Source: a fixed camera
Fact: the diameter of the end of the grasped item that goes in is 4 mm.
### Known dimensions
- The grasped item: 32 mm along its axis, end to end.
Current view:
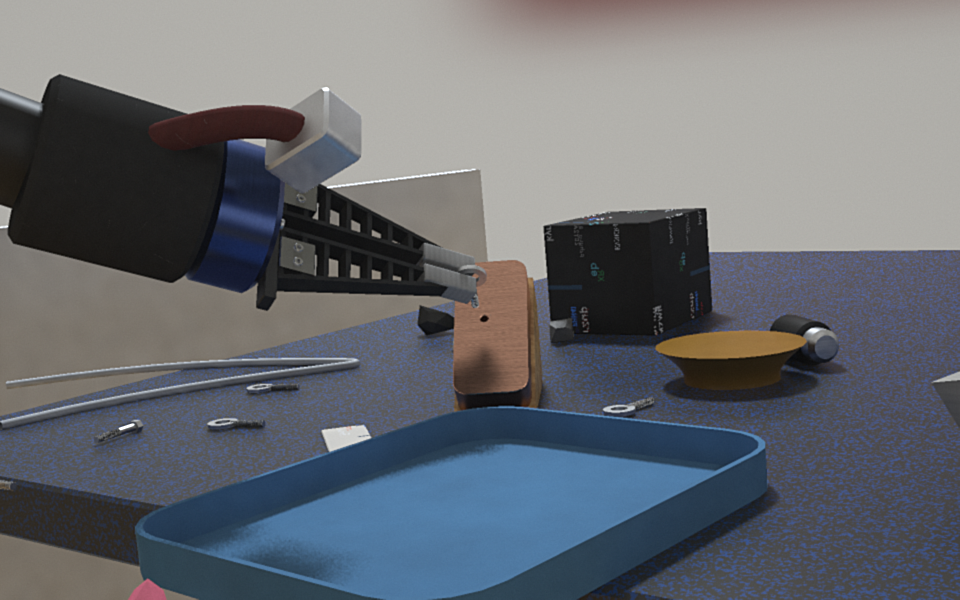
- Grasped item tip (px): (475,305)
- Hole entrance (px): (484,318)
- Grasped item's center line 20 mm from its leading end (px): (471,281)
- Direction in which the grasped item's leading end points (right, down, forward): [0.09, 0.58, 0.81]
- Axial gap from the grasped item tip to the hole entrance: 19.5 mm
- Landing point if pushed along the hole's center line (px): (479,327)
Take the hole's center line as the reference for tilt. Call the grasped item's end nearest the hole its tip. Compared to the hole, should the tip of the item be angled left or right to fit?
Right.
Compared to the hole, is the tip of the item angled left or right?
Left.
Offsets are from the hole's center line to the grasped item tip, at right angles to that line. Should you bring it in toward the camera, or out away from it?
Out away from it
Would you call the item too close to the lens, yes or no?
Yes
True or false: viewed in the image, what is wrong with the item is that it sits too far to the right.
False
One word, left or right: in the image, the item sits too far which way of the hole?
left
